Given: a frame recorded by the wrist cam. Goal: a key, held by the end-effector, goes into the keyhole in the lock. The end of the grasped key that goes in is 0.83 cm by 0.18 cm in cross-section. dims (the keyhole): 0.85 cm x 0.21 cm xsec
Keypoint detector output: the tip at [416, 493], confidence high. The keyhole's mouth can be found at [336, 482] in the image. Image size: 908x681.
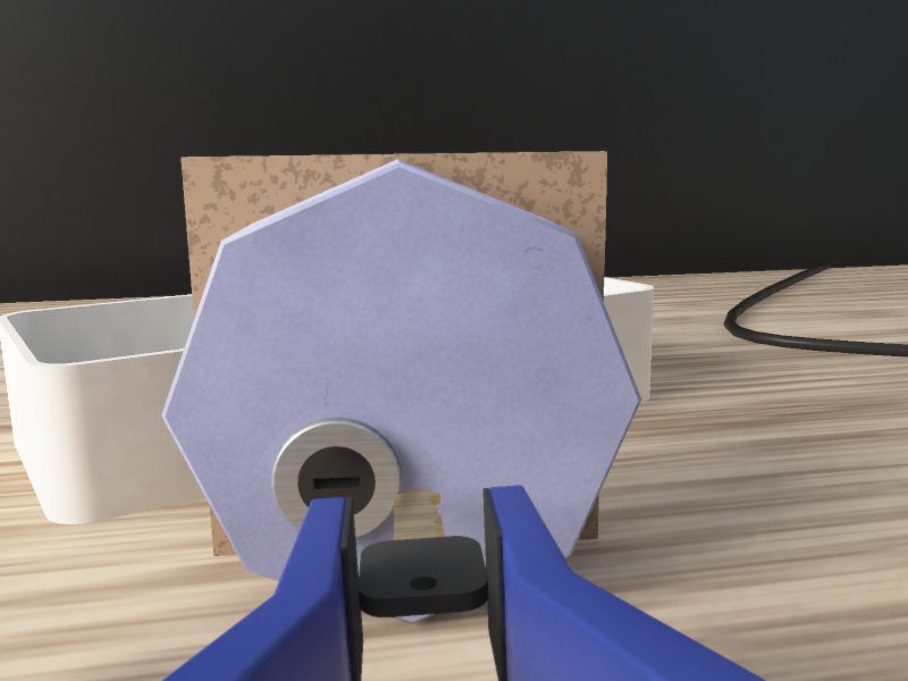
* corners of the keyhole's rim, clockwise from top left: [313, 478], [359, 476], [360, 487], [313, 489]
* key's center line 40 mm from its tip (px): [424, 603]
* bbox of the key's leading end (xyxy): [409, 488, 423, 498]
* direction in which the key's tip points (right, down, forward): [-0.07, -0.23, 0.97]
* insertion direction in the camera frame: [-0.07, -0.23, 0.97]
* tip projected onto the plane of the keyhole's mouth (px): [416, 486]
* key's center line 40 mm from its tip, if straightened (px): [424, 603]
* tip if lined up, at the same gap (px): [335, 489]
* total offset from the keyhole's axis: 14.7 mm
